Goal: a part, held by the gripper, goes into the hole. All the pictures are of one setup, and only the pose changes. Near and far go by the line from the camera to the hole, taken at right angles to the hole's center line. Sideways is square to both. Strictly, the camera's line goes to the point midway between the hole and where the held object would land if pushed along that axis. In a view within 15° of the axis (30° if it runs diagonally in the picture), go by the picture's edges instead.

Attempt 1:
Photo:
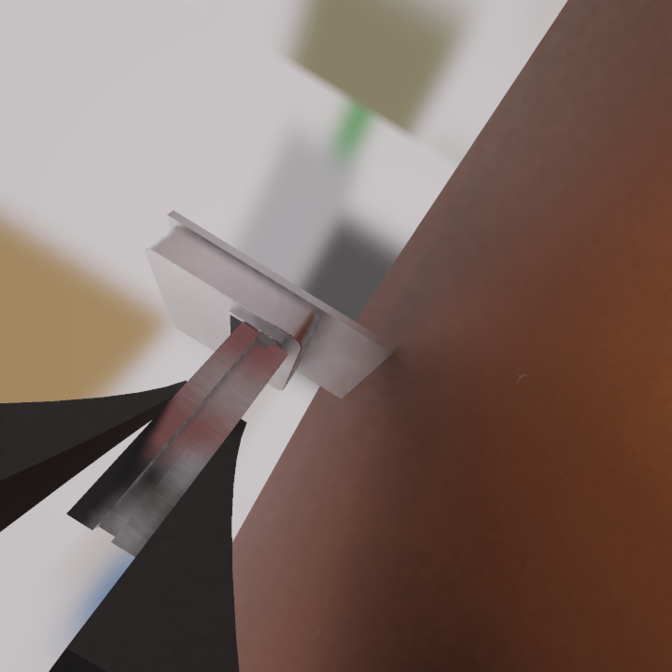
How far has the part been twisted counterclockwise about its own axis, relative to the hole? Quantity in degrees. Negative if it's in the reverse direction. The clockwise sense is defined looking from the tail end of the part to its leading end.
-6

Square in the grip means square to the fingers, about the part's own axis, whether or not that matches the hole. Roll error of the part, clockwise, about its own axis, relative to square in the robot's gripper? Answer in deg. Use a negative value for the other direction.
0
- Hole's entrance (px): (252, 340)
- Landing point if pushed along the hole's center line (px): (262, 345)

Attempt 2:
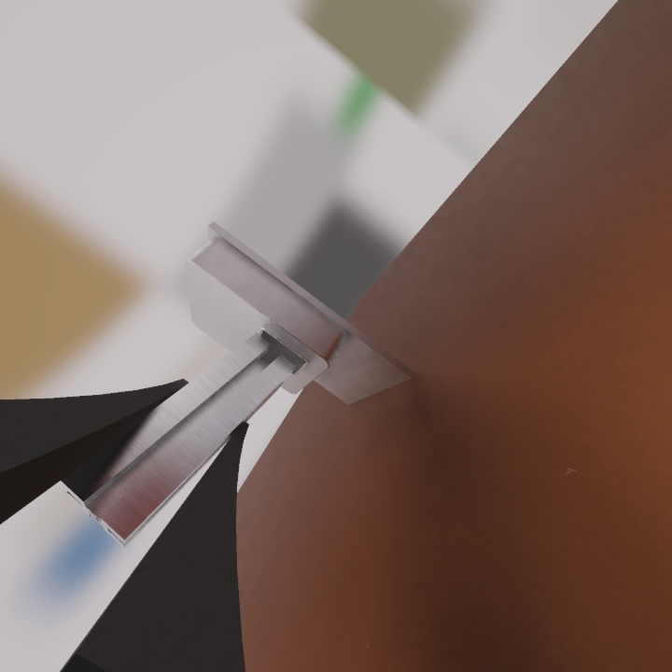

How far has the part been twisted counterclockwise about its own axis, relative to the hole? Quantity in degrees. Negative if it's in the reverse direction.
+2

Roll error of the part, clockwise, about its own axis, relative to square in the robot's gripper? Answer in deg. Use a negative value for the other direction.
-1
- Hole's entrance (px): (279, 354)
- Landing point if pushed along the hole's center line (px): (275, 353)

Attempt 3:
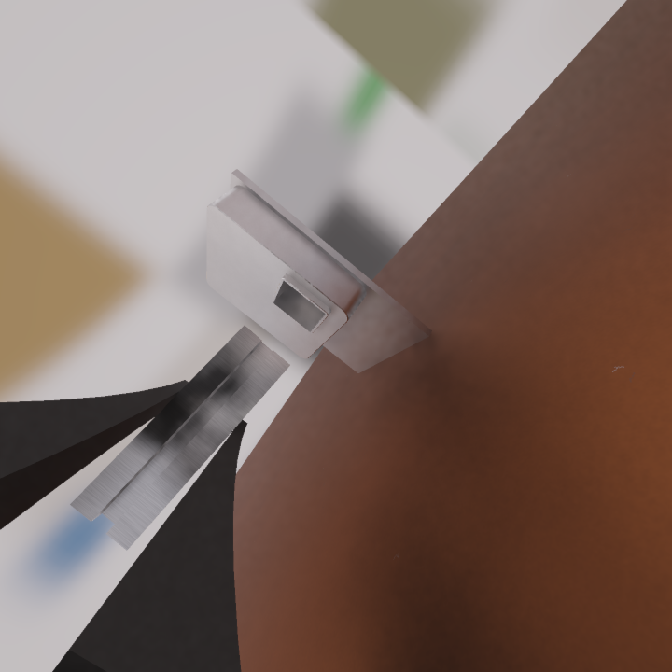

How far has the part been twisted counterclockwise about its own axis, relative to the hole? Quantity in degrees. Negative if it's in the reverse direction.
+1

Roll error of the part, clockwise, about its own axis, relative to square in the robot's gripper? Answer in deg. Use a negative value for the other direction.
-1
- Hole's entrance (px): (297, 308)
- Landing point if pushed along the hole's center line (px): (303, 306)

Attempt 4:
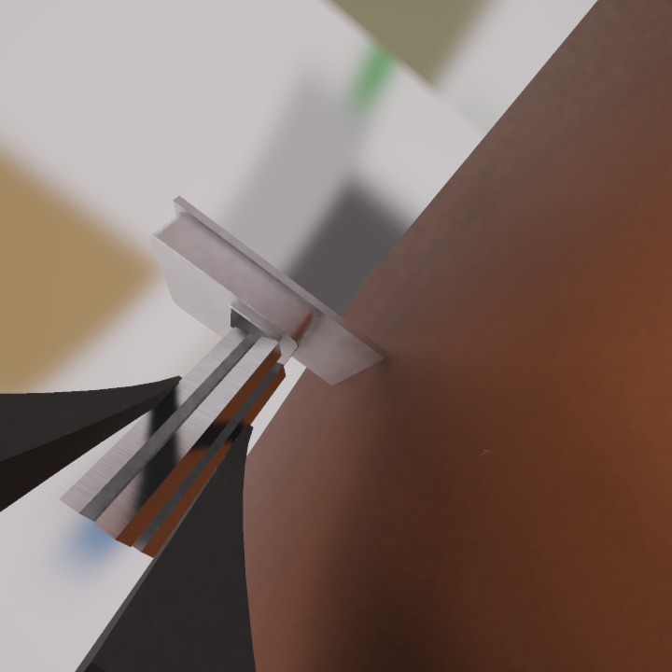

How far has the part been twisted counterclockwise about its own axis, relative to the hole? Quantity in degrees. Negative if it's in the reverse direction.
+30

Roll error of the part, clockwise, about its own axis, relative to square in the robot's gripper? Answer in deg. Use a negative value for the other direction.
-30
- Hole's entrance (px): (251, 332)
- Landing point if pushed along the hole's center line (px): (267, 344)

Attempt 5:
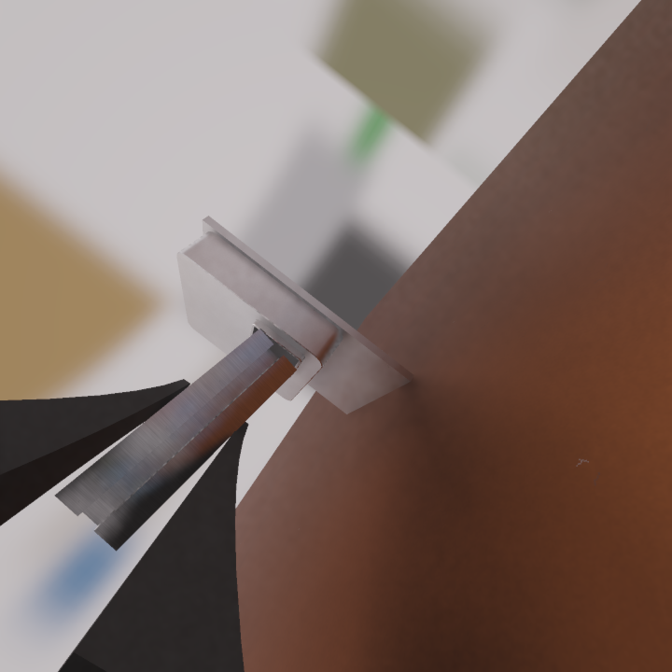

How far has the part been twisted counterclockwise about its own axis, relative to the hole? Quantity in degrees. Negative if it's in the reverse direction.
-11

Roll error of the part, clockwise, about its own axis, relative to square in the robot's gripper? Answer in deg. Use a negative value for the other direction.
+9
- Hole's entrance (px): (272, 353)
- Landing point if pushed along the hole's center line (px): (272, 353)

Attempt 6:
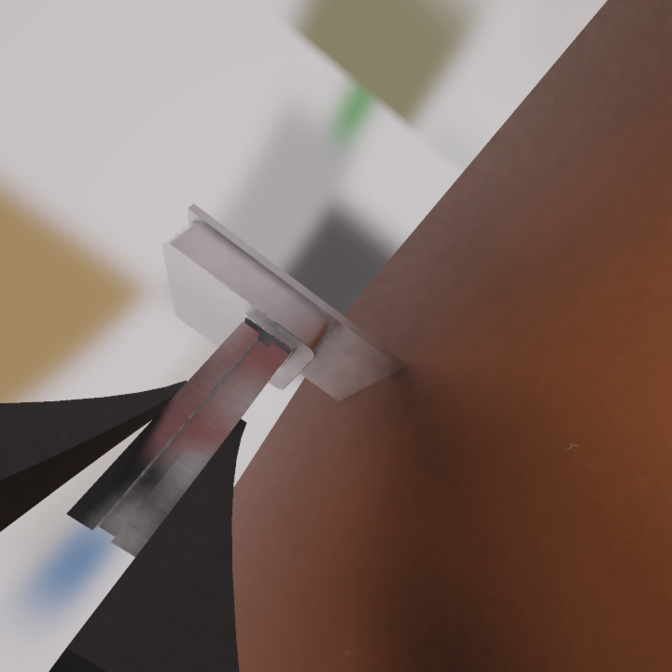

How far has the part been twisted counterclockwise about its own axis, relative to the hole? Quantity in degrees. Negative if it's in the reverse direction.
0

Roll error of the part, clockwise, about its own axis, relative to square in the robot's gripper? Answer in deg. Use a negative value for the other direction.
0
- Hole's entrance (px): (264, 344)
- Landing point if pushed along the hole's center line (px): (264, 344)

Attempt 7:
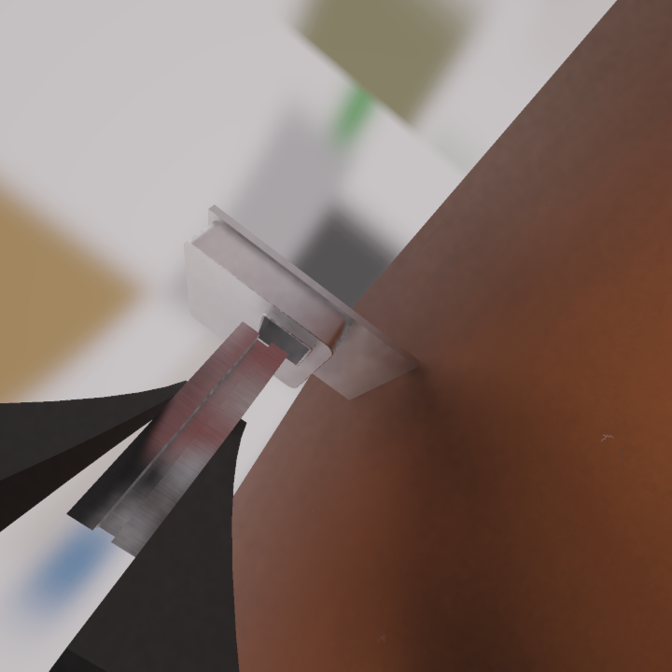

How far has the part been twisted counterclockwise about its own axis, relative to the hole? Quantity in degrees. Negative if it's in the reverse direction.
0

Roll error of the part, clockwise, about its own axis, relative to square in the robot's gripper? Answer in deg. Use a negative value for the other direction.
0
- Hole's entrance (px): (281, 342)
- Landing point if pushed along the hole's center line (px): (271, 335)

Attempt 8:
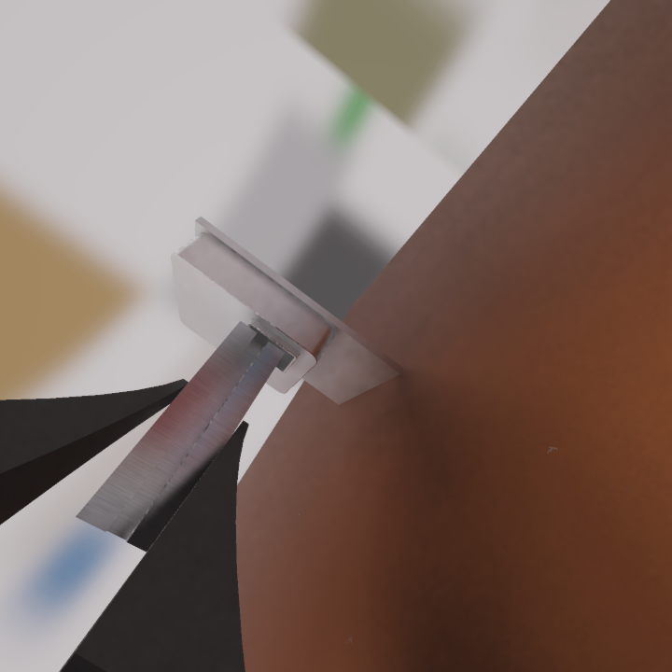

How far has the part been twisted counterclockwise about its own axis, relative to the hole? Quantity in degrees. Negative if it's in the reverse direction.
-7

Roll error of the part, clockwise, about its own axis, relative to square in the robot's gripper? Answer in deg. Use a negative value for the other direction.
+7
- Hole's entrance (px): (267, 350)
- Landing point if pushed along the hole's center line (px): (257, 342)
